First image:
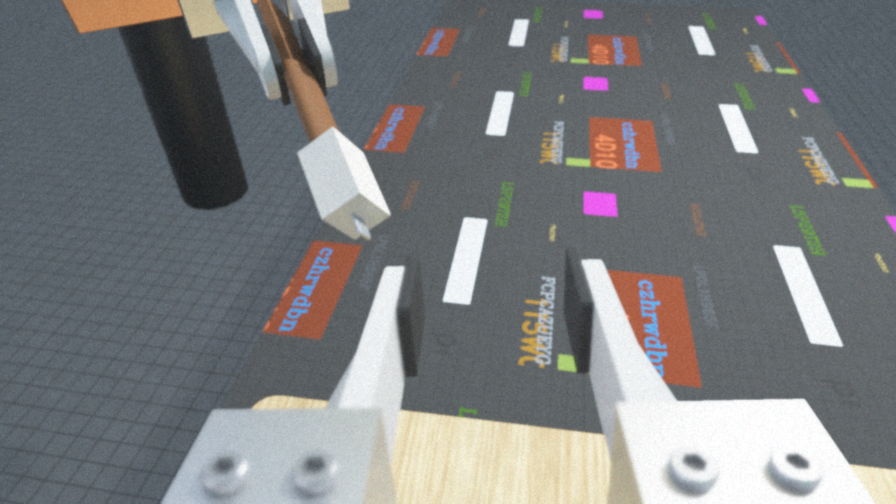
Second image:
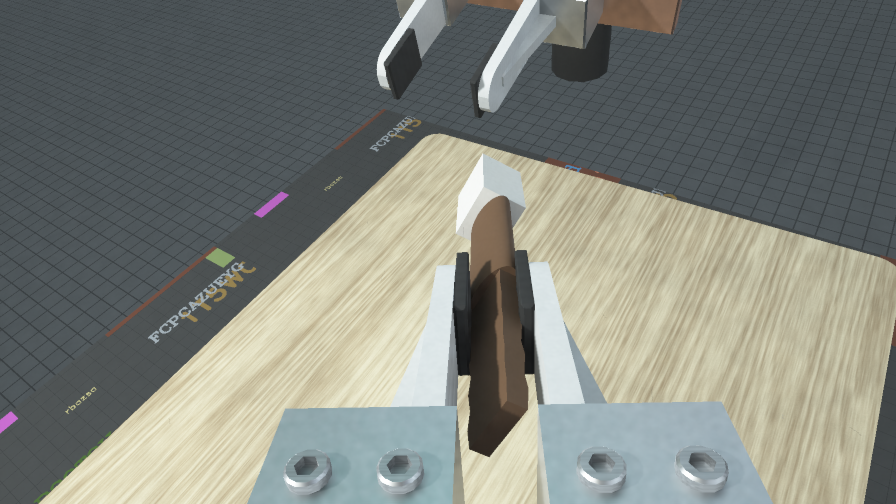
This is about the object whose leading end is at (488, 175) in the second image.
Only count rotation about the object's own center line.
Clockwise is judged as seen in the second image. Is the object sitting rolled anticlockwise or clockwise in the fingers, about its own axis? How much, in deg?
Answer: 31° clockwise
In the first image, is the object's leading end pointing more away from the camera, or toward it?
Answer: toward
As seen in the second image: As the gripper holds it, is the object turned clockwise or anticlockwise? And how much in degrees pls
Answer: 31° clockwise
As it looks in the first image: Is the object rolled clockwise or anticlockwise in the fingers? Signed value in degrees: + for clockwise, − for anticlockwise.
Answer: -31
